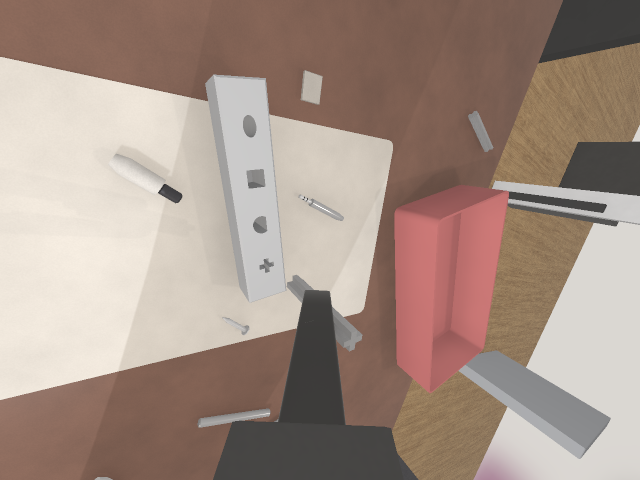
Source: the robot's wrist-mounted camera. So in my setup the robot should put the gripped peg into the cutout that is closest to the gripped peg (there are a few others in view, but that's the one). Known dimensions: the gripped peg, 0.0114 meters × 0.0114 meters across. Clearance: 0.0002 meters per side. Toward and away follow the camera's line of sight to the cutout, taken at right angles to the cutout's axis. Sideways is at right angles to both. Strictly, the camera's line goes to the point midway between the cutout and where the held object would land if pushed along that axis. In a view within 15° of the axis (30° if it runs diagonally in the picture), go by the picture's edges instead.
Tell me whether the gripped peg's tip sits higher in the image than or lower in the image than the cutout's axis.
Higher
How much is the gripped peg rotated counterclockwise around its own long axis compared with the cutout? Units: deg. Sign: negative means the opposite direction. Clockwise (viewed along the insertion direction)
-5
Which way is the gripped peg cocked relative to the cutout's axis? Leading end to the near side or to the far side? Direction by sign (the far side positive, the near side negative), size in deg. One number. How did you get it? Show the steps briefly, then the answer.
Leading end at (294, 282)
50 mm back along its center line: (338, 326)
If it were straight, that would be at (336, 322)
The difference has a component of 3.7 px to the far side
At about 1.28 px/mm, that's 3.7 / 1.28 = 2.9 mm
Its tail end leans asin(2.9 / 50) = 3° that way, so its leading end points to the near side
Final answer: -3
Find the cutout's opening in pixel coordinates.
(266, 265)
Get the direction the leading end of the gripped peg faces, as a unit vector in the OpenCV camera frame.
[-0.53, -0.34, 0.78]
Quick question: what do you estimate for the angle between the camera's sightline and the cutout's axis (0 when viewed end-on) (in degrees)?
31
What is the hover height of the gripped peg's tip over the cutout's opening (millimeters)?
40.0
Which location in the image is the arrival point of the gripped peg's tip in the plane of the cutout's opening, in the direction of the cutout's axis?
(272, 261)
